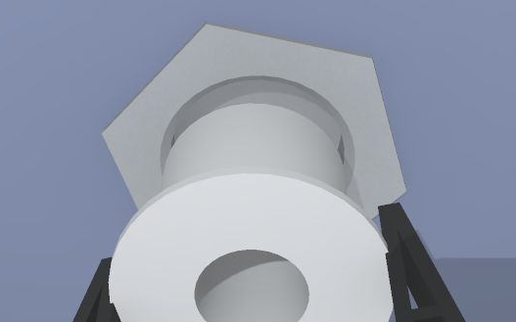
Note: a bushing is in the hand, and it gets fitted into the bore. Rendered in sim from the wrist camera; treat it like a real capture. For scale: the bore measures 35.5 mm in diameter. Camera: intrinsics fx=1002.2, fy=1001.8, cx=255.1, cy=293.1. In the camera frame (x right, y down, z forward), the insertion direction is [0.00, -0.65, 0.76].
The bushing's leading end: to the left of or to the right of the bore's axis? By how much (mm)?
0.7 mm left
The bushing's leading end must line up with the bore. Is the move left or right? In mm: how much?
0.7 mm right
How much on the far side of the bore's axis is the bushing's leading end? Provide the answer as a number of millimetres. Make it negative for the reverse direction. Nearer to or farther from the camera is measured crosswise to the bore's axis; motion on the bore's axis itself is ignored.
-5.8
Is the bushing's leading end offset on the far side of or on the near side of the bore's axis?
near side
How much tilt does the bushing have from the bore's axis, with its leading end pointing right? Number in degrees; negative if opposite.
+1
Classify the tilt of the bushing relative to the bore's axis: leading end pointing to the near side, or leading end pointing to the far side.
far side
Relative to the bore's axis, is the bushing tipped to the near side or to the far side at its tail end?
near side
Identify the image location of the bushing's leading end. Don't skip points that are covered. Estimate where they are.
(254, 185)
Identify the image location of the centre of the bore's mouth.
(257, 163)
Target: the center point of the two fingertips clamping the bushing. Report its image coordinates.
(255, 258)
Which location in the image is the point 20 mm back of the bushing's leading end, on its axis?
(252, 247)
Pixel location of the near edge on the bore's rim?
(257, 85)
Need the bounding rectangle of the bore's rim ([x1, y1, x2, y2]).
[170, 85, 344, 232]
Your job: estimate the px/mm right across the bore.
4.9
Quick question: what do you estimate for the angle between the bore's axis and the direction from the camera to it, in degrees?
33
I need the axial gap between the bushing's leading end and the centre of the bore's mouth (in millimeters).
16.2
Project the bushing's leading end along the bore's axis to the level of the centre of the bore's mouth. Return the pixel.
(254, 138)
